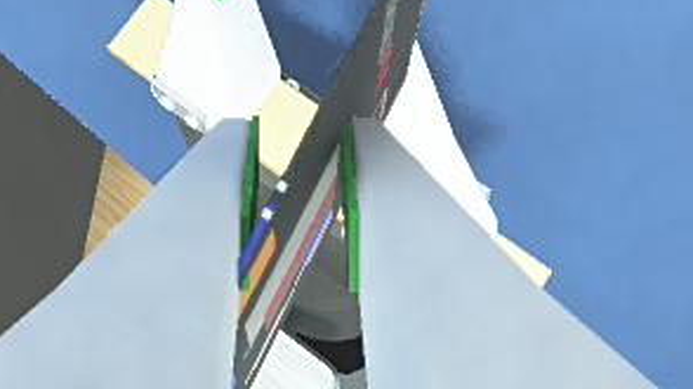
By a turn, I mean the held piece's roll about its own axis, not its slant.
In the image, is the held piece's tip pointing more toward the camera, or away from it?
away
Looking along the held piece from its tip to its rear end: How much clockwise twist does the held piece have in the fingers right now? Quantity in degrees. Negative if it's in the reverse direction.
-28
